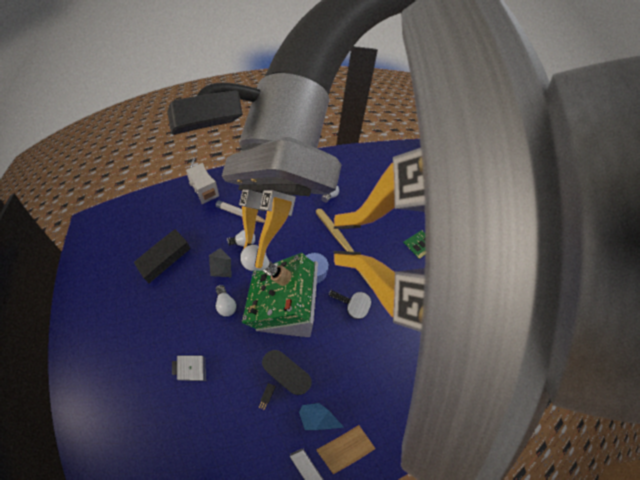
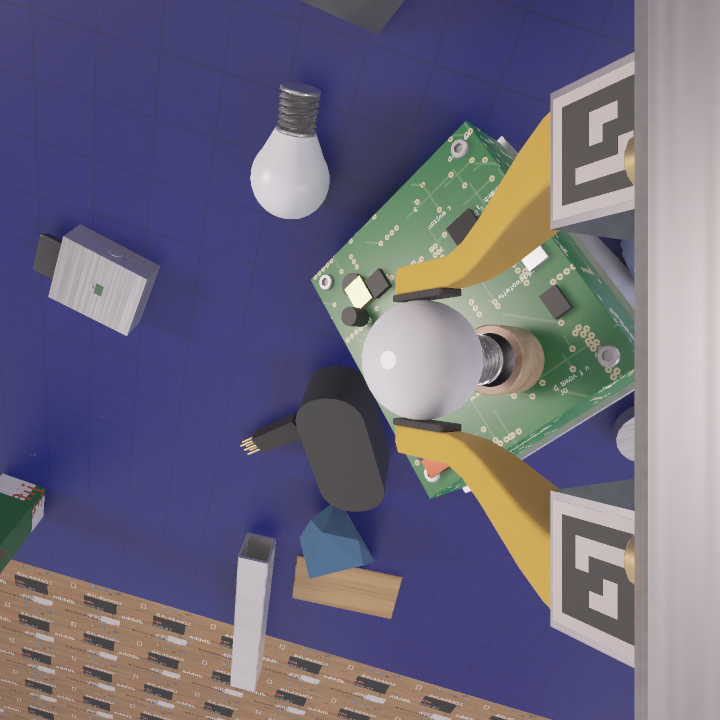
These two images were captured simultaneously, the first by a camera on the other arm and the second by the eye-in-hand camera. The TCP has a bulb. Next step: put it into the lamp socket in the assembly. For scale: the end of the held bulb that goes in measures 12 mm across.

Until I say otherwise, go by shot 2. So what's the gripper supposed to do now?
It's lined up and straight, so slide it straight in.
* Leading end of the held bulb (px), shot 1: [273, 270]
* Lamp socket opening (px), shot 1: [276, 272]
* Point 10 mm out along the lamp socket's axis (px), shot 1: [269, 268]
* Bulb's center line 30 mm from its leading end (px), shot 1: [250, 255]
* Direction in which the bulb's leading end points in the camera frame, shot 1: [0.60, 0.52, 0.61]
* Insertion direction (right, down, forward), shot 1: [0.60, 0.52, 0.61]
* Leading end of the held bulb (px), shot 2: [480, 360]
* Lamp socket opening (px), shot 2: [489, 360]
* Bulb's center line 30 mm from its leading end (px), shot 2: [412, 360]
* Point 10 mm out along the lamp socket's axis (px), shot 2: [470, 360]
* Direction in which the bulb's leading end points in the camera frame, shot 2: [0.60, 0.00, 0.80]
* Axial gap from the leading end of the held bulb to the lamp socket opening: 4.6 mm
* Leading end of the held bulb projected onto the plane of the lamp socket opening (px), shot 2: [489, 360]
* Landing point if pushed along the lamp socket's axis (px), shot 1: [276, 272]
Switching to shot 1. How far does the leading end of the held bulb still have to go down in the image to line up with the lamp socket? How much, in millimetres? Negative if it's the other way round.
0.0
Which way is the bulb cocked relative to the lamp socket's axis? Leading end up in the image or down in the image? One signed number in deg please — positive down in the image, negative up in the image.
0.0
